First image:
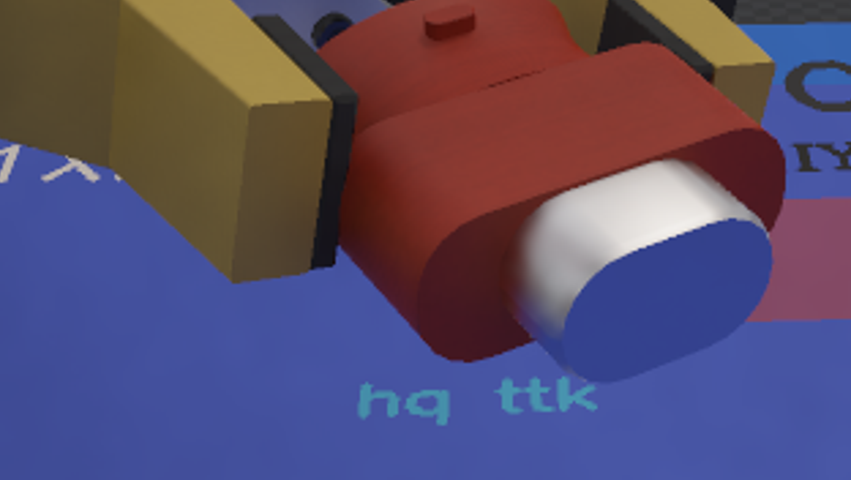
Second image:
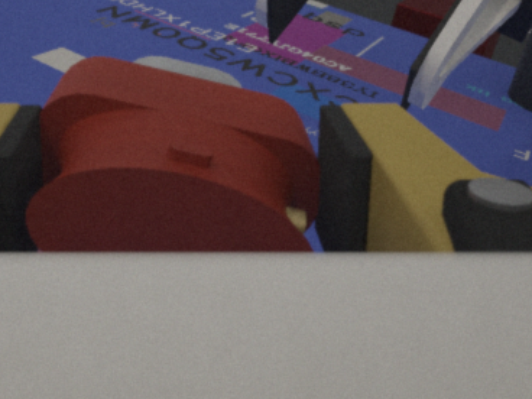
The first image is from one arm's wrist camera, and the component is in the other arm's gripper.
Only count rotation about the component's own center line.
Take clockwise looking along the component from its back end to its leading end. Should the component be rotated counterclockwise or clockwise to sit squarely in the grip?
Counterclockwise
